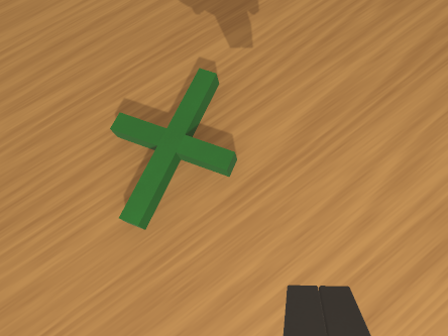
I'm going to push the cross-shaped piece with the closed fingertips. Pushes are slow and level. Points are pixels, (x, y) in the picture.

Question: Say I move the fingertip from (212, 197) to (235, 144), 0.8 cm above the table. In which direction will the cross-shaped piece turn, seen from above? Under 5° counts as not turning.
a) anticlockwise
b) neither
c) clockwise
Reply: a
